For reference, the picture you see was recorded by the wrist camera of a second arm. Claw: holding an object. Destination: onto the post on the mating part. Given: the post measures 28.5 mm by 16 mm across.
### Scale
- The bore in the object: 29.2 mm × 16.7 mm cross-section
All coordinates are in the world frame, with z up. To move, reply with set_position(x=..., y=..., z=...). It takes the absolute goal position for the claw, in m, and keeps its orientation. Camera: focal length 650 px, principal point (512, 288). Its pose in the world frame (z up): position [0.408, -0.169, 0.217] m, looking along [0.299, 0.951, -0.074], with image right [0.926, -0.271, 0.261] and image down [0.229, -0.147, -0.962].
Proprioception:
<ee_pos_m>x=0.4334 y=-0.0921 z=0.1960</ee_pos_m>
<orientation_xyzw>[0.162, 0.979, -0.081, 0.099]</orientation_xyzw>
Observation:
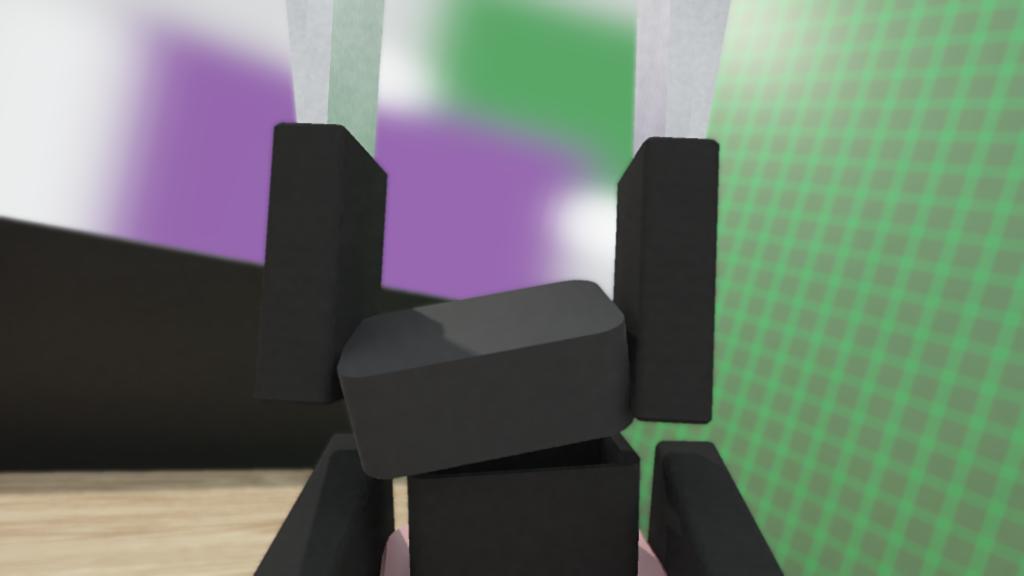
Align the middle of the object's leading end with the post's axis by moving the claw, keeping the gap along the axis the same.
set_position(x=0.4368, y=-0.0903, z=0.1970)
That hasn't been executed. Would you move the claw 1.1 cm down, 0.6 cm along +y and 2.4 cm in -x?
set_position(x=0.4094, y=-0.0861, z=0.1850)
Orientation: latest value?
[0.162, 0.979, -0.081, 0.099]
